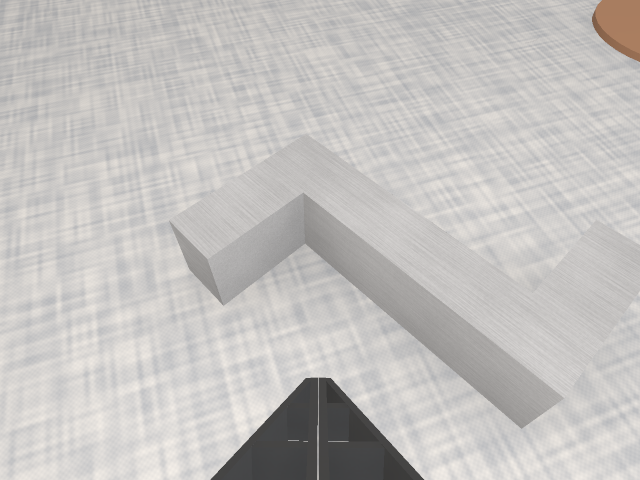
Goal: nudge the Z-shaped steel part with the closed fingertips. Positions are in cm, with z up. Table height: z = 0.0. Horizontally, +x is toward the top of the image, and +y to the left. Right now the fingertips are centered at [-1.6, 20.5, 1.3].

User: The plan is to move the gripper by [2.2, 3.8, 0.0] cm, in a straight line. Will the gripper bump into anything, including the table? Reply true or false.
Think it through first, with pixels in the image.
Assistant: Path of the gripper's tip: [318, 388] to [197, 320]
Height above the table: 1.3 cm to 1.3 cm
Nothing is in the way.
Answer: false

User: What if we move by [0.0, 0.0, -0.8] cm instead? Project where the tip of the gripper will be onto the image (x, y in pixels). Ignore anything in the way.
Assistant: [318, 396]

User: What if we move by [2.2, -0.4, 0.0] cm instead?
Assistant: [331, 319]

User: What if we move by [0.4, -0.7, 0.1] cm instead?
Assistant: [343, 374]

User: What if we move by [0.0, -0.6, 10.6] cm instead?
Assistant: [377, 39]

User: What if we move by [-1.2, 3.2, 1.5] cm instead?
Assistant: [187, 417]
